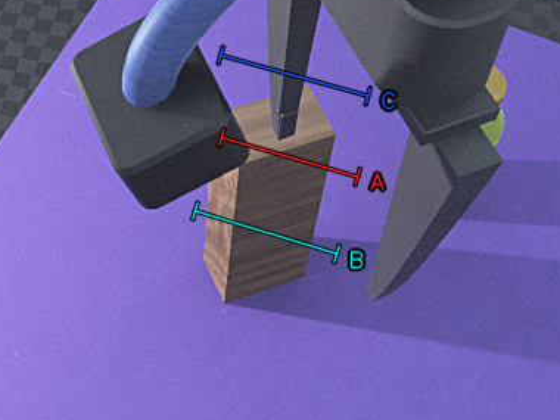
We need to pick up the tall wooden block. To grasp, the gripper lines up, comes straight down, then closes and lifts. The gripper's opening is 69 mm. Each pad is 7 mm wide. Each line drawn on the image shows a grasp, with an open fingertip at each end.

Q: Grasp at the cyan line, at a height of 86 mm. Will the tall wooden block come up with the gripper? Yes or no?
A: No
